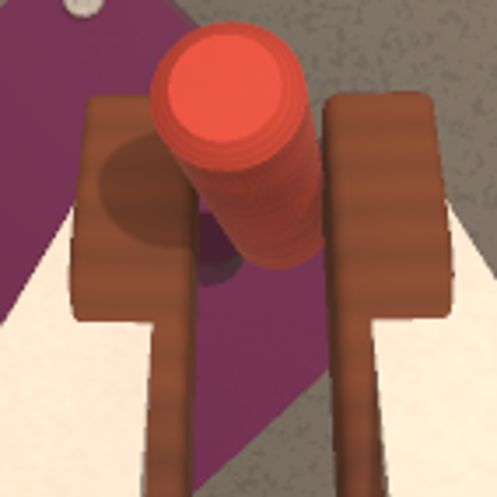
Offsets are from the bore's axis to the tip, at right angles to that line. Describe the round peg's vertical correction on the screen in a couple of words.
Move it down
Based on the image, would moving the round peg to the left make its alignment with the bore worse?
No
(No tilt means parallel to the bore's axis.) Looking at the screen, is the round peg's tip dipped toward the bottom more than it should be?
Yes
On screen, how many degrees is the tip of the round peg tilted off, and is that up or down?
21°, down
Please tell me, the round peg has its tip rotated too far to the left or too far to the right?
Too far to the right.
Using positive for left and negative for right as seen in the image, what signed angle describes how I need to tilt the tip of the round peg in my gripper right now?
5°
